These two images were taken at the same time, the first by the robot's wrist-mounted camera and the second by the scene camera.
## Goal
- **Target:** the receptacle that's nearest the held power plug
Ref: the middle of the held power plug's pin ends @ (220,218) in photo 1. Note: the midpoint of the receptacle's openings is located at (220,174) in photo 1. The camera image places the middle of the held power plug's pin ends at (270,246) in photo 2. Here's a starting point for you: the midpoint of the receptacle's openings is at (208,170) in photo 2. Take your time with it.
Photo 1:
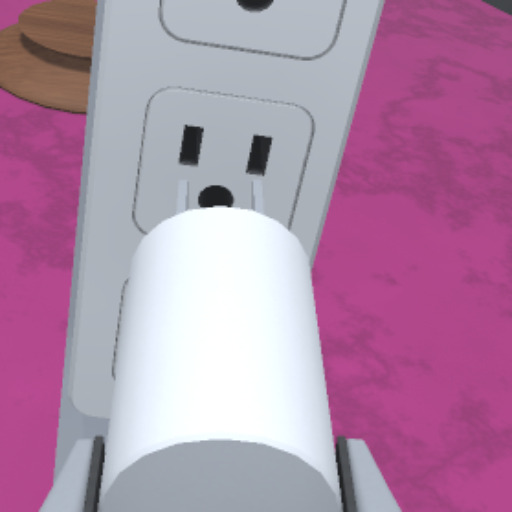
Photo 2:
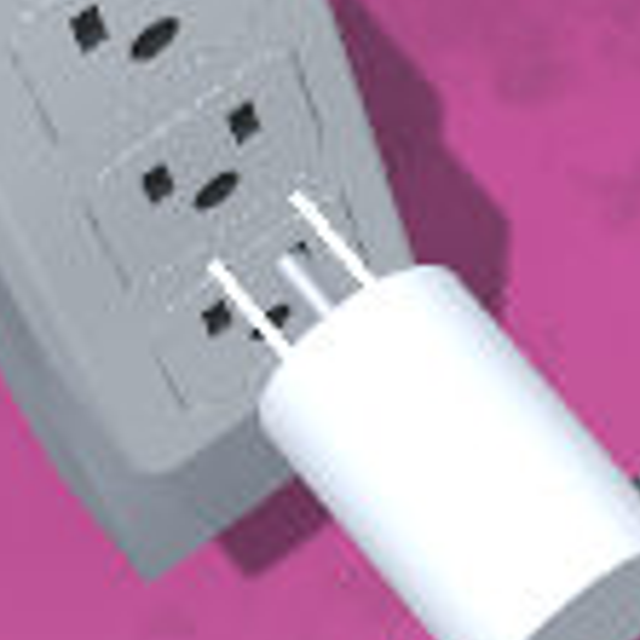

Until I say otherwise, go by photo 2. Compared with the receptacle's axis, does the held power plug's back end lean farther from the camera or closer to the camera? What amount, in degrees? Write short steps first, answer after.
If it were straight, the held power plug would be seen about 66° from end-on
It's seen about 66° from end-on
Its back end leans 66 - 66 = 0°
Answer: 0 degrees
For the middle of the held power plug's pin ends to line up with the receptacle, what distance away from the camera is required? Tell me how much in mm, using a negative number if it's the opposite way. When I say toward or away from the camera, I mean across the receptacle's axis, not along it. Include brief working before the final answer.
Photo 2: tip at (270,246), receptacle at (208,170)
Photo 1: tip at (220,218), receptacle at (220,174)
Let g be the gap along the axis, d the offset away from photo 2's camera, and s the offset to the right in photo 2
s ≈ -0.1 mm
In photo 2 it looks 11.7 mm out along the axis: 0.9 g + 0.43 d = 11.7
In photo 1 it looks 7.8 mm out along the axis: 0.52 g + 0.85 d + 0.02 s = 7.8
Solving: g = 12.2 mm, d = 1.7 mm
Answer: -1.7
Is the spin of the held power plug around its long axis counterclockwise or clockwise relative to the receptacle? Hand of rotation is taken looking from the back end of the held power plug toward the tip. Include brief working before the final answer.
Across its tip, its midline runs from (225,284) to (316,208)
Matched to the receptacle, that would run from (223,281) to (318,211)
So it's rolled about 9° counterclockwise
Answer: counterclockwise
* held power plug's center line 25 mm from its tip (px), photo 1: (220,310)
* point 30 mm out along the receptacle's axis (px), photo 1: (220,272)
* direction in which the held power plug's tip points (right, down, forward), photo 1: [0.00, -0.55, 0.84]
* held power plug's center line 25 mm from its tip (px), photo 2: (394,394)
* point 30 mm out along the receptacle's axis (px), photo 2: (355,346)
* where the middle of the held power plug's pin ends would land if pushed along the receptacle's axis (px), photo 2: (211,175)
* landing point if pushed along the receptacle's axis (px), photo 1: (220,181)
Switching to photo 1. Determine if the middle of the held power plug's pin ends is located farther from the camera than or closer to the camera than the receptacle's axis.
farther
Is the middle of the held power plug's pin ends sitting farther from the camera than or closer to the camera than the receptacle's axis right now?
farther
